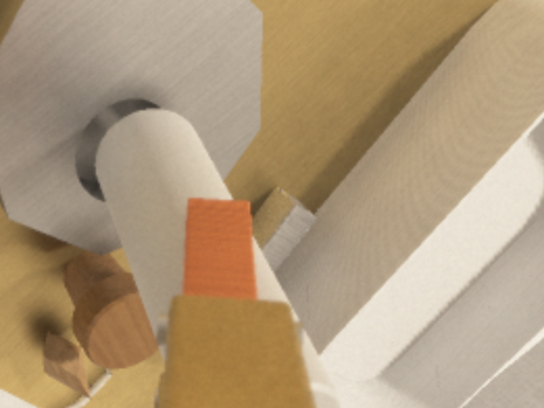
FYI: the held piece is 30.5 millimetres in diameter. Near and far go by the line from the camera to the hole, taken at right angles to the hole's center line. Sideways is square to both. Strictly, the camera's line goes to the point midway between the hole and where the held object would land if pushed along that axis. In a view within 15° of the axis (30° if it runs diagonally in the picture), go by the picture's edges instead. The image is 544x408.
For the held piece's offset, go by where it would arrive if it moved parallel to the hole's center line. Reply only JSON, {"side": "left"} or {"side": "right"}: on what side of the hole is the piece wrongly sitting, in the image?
{"side": "right"}

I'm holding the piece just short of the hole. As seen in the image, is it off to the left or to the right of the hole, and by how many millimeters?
To the right, 3.3 mm

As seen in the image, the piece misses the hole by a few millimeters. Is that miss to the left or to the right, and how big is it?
To the right, 3.3 mm

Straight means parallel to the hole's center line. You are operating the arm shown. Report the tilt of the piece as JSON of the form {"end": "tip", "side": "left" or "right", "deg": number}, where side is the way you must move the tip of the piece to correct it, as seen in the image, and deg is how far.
{"end": "tip", "side": "left", "deg": 11}

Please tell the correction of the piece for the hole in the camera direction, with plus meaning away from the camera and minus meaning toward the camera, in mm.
-2.5 mm

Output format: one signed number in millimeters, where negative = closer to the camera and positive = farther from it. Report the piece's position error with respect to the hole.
2.5

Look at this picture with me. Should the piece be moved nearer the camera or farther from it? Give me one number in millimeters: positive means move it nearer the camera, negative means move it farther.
+2.5 mm
